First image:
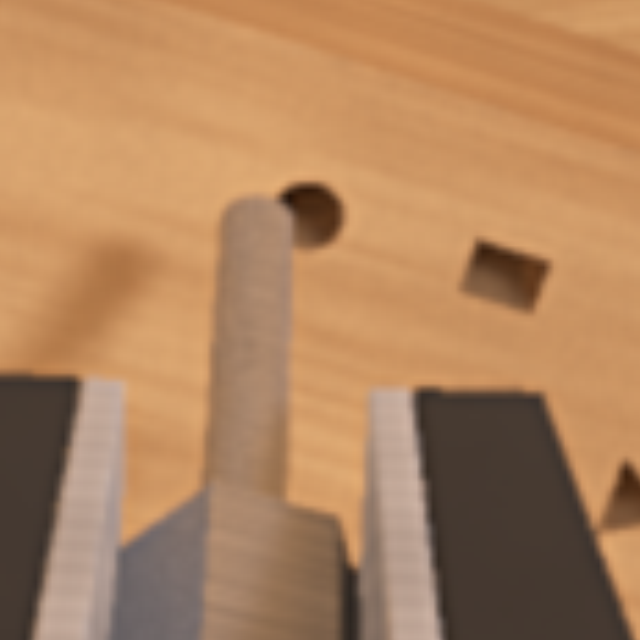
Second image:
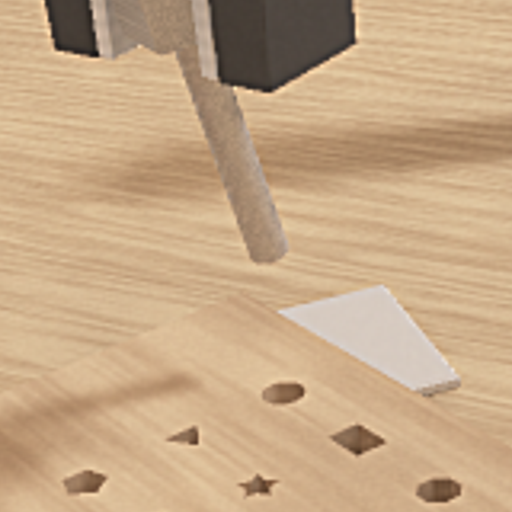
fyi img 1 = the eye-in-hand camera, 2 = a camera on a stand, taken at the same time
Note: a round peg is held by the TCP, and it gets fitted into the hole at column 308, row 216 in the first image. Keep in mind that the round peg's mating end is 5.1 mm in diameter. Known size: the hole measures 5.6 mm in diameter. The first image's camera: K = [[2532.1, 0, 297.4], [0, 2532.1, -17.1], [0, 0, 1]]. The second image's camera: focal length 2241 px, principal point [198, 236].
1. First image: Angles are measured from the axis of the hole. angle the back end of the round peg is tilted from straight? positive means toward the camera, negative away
-14°
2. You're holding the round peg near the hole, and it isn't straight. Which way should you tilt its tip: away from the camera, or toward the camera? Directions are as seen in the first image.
away
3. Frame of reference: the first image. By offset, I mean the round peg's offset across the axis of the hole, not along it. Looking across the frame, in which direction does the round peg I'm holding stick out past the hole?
To the left.
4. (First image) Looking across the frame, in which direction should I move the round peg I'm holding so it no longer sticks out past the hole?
To the right.
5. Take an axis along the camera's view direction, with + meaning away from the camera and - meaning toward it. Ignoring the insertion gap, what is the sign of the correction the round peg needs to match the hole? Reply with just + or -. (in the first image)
+
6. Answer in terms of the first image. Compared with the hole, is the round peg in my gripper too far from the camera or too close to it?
It's too close to the camera.
